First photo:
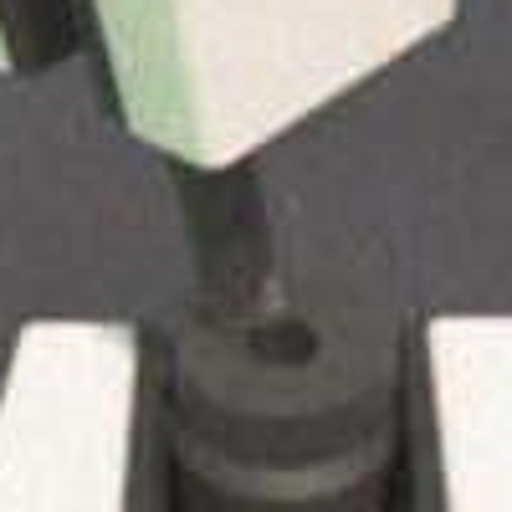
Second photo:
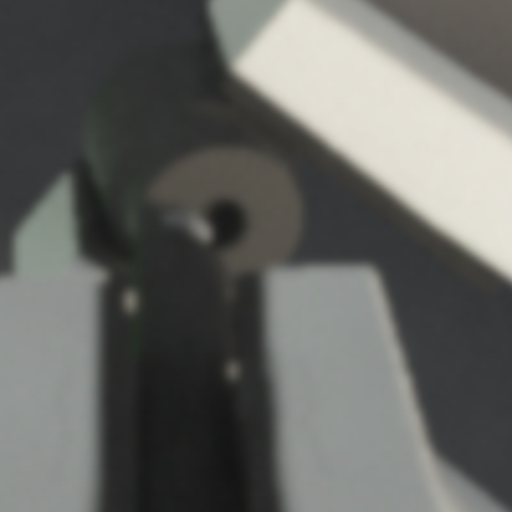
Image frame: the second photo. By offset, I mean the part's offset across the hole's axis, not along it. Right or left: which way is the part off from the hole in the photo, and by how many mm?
Left, 4 mm

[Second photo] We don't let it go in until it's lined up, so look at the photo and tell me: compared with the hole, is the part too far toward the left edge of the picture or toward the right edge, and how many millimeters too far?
Toward the left edge, 4 mm

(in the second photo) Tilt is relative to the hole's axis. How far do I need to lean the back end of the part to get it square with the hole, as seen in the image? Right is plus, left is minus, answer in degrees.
11°

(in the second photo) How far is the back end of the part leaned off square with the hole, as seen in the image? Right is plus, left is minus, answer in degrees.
-11°

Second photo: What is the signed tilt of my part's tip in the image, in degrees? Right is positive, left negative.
11°

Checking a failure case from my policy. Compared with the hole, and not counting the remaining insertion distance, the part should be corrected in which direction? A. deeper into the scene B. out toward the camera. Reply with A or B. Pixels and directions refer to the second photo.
A
